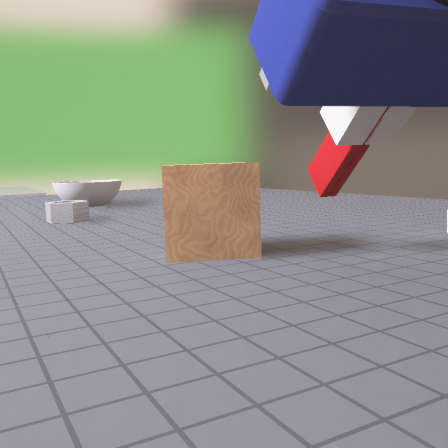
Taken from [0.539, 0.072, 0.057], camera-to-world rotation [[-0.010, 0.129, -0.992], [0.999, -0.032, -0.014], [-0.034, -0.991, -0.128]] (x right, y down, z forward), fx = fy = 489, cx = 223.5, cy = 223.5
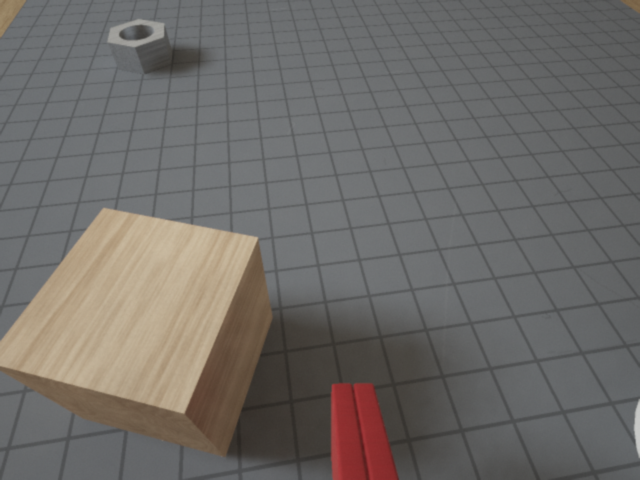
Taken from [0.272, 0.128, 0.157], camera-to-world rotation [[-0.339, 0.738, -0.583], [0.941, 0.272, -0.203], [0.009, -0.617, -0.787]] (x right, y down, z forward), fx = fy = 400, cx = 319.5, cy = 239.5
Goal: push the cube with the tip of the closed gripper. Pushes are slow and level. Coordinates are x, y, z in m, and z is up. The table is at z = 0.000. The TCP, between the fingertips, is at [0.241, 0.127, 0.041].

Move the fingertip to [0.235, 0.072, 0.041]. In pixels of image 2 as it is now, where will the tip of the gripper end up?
[188, 333]

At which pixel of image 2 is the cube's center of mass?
[165, 333]

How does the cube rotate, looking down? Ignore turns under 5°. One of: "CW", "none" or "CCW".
none
